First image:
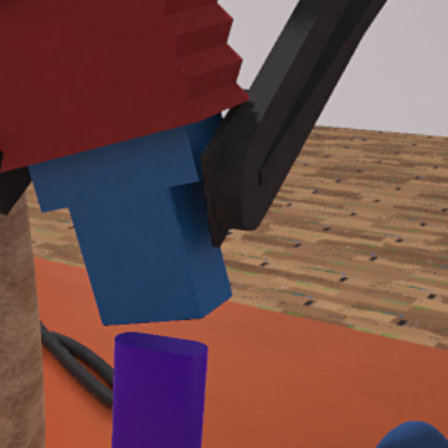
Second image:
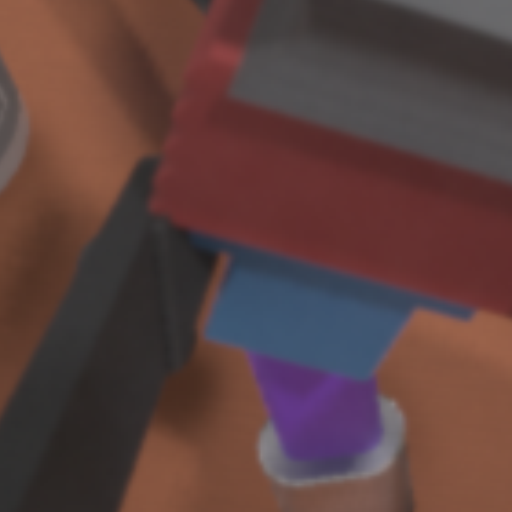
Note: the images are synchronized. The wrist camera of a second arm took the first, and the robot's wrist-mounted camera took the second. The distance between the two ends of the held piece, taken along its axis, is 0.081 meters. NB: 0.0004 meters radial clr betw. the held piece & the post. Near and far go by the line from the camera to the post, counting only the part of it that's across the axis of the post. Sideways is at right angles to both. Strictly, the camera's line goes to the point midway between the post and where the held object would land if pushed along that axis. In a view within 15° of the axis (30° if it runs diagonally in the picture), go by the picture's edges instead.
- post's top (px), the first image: [160, 343]
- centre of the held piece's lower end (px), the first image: [166, 311]
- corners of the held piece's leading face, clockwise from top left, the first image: [100, 326], [134, 304], [234, 295], [202, 319]
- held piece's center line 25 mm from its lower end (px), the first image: [130, 180]
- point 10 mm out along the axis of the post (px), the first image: [163, 291]
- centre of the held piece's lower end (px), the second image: [297, 318]
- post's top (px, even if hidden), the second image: [300, 308]
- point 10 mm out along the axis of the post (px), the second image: [292, 277]
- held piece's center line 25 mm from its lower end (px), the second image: [343, 230]
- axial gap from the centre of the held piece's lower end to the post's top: 5 mm
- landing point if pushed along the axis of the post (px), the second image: [301, 333]
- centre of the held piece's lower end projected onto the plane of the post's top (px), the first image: [165, 336]
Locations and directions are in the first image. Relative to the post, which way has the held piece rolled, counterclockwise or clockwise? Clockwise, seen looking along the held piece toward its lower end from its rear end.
clockwise
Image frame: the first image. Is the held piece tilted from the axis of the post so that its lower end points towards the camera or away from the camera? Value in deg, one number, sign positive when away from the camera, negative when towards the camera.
-5
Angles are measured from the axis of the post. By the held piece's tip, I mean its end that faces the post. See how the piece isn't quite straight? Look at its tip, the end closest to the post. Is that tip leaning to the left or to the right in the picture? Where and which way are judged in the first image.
Right
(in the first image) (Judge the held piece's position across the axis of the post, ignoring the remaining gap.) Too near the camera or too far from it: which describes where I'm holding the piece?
Too far from it.
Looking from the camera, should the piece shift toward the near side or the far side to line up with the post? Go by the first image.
Near side
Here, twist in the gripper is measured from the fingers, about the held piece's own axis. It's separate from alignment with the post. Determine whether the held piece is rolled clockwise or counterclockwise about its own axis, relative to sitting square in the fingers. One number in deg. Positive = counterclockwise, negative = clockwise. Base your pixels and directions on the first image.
-8
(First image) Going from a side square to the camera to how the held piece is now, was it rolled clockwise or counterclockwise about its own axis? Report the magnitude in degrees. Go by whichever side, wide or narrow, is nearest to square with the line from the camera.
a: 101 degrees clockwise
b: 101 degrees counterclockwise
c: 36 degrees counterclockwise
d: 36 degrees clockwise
d
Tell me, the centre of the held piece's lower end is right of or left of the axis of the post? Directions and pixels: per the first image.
right
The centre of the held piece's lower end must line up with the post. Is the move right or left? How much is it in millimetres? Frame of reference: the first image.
1 mm left
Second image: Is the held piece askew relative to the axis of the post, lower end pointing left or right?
left
